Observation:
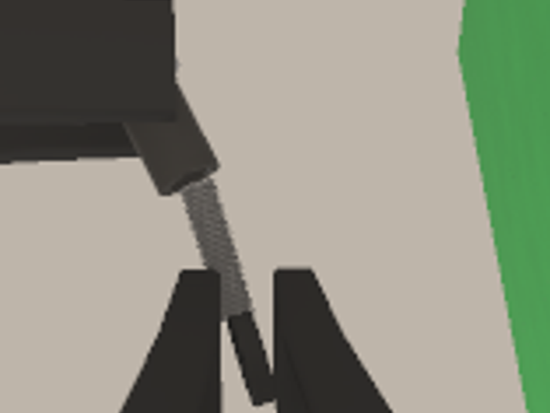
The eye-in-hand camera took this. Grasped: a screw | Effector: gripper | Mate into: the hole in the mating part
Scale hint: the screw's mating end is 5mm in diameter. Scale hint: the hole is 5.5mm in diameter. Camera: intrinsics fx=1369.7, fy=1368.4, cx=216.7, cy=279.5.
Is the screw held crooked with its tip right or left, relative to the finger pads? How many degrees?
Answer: 17° left

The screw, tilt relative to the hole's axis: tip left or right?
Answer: right

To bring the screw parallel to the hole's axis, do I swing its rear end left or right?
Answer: right

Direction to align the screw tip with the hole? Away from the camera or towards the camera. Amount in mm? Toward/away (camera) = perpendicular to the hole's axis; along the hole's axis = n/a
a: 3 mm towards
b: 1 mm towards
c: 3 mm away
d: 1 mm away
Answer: c

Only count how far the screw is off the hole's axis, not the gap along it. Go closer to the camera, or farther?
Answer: Farther.
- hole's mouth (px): [189, 179]
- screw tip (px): [196, 184]
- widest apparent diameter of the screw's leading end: 37 px
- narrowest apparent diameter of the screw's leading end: 6 px
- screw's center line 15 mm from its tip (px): [231, 294]
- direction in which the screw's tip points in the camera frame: [-0.30, -0.95, 0.10]
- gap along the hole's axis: 2 mm
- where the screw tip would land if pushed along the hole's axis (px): [190, 173]
